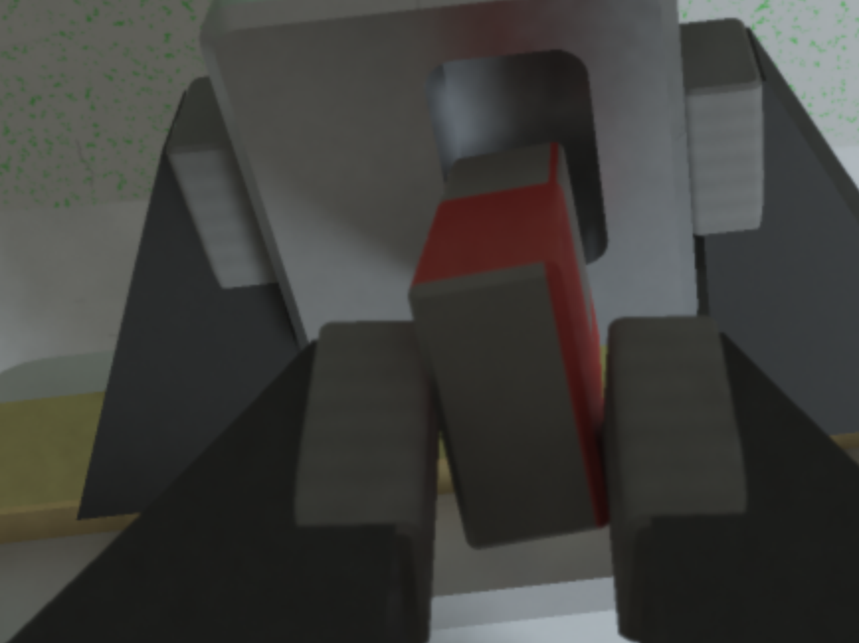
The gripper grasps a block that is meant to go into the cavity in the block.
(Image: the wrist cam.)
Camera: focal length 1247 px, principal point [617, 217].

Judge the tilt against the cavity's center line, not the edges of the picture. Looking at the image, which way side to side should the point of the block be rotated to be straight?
Left
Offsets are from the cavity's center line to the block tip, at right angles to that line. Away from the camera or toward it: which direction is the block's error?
Away from the camera.
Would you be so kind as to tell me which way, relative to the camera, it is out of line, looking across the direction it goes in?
Away from the camera
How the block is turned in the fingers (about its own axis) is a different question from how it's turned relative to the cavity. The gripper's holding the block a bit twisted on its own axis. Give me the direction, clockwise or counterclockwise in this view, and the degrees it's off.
Counterclockwise, 11°
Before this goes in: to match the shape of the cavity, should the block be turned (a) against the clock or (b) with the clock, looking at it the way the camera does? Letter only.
b
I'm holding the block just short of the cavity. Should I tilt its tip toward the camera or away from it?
Toward the camera.
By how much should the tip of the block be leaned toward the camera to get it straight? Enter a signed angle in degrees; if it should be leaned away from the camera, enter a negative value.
20°
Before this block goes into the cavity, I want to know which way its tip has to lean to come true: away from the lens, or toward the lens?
Toward the lens
